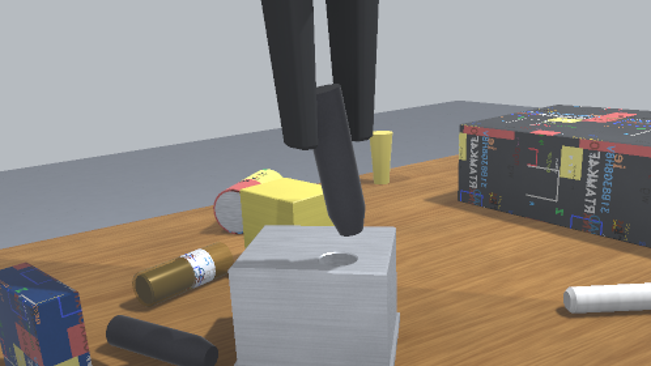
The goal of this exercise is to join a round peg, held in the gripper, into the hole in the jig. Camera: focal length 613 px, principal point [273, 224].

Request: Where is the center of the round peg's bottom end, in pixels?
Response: [351, 231]
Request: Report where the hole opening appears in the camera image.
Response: [337, 258]
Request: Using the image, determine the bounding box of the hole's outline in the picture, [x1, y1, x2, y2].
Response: [318, 252, 356, 265]
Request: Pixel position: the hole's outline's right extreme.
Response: [356, 258]
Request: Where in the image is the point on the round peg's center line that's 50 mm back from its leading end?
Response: [323, 105]
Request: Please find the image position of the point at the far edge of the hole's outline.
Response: [337, 252]
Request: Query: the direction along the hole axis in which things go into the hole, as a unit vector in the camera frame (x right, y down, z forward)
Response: [0.07, 0.95, 0.31]
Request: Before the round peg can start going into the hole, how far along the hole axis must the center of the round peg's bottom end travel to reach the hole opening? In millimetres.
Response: 12.4 mm
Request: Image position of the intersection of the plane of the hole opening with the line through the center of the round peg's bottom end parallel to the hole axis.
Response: [352, 260]
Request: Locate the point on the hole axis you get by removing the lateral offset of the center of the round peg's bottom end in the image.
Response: [336, 229]
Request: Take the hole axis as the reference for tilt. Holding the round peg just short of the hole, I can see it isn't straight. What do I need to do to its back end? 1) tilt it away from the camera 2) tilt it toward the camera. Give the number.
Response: 1
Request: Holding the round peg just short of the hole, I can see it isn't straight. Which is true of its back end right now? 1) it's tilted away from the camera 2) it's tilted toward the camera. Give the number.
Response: 2
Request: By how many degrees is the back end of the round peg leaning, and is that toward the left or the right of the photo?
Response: 10°, toward the left.
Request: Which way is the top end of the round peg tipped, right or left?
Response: It's tipped left.
